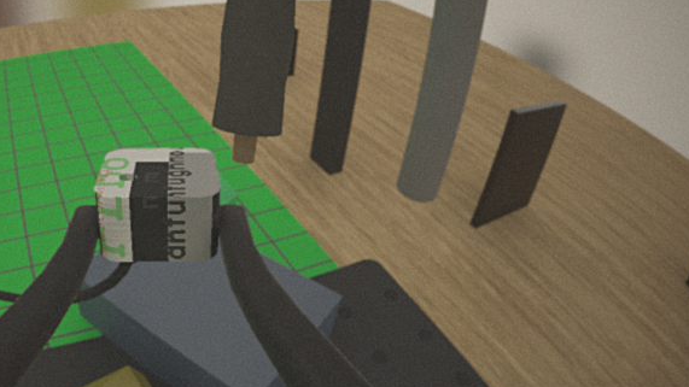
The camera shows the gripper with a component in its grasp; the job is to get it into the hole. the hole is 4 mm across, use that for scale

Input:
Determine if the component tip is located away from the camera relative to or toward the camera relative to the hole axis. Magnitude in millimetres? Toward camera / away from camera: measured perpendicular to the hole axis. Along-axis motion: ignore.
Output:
toward, 29 mm
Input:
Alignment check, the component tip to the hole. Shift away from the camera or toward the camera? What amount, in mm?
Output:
away, 29 mm
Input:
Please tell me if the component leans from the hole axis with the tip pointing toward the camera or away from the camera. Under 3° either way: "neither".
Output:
toward
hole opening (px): (127, 176)
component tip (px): (242, 160)
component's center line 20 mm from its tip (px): (258, 31)
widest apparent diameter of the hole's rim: 18 px
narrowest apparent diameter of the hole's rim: 8 px
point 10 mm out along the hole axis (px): (125, 134)
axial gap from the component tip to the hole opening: 16 mm
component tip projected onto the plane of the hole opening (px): (237, 246)
